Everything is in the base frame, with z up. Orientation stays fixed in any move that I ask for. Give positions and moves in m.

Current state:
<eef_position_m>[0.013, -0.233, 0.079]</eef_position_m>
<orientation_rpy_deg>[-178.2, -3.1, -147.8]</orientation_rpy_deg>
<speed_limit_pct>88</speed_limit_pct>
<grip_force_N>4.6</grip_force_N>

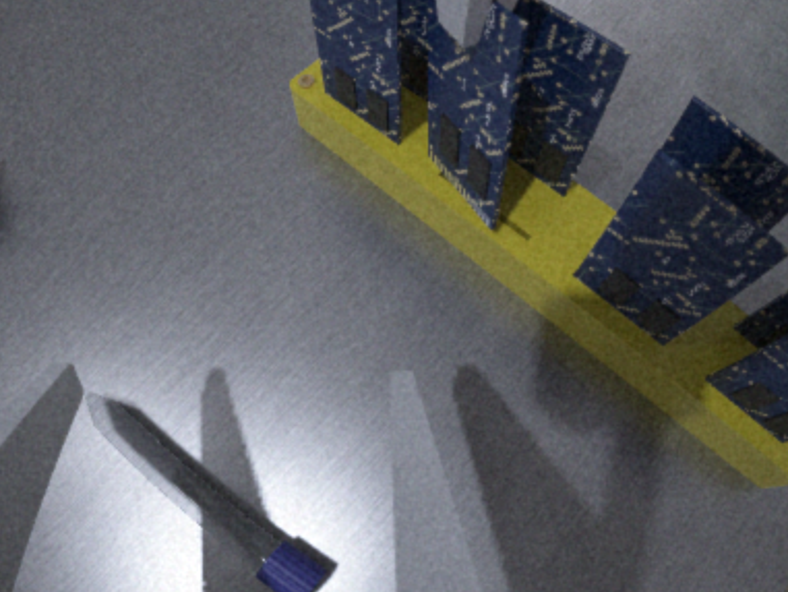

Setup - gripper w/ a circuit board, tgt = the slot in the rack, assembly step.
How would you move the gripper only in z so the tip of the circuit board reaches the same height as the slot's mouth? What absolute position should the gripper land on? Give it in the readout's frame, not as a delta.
[0.013, -0.233, 0.076]
